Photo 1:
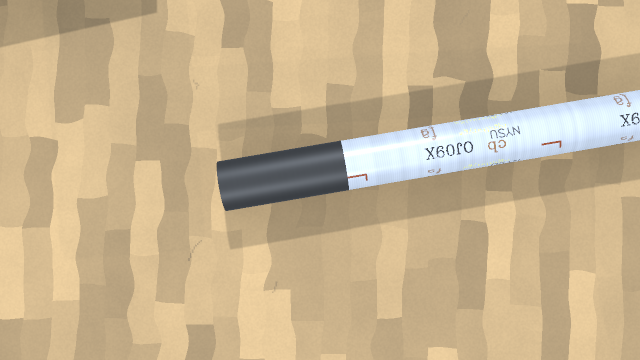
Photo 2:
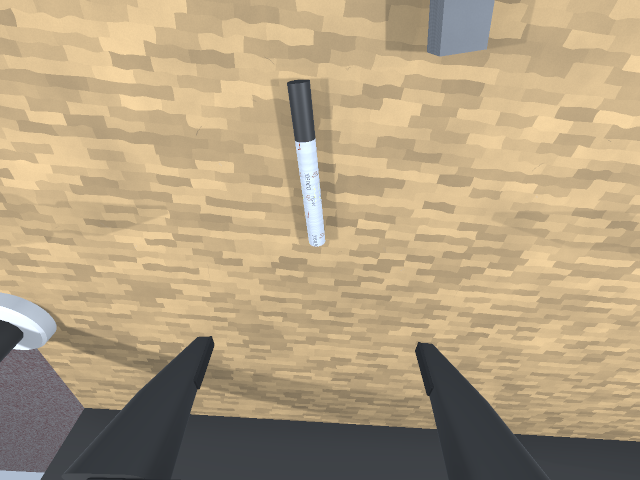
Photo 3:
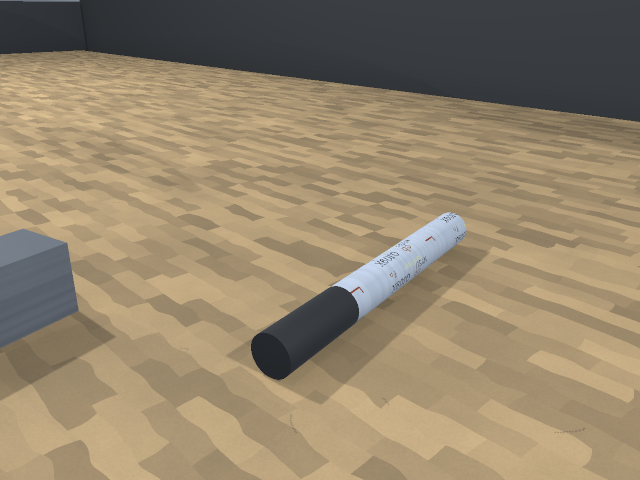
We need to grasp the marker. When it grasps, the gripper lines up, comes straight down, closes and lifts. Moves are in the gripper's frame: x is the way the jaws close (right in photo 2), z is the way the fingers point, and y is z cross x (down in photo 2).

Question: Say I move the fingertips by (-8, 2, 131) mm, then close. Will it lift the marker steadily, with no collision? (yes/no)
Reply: no

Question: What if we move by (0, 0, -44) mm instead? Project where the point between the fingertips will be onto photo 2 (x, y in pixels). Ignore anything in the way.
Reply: (311, 454)

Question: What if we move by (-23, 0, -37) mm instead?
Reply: (249, 429)

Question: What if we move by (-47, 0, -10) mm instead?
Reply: (207, 360)

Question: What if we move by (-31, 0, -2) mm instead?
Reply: (248, 345)

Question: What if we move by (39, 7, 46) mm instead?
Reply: (381, 285)

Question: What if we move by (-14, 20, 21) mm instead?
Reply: (290, 330)

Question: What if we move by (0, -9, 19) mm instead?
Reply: (316, 298)

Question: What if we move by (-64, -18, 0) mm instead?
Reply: (166, 313)
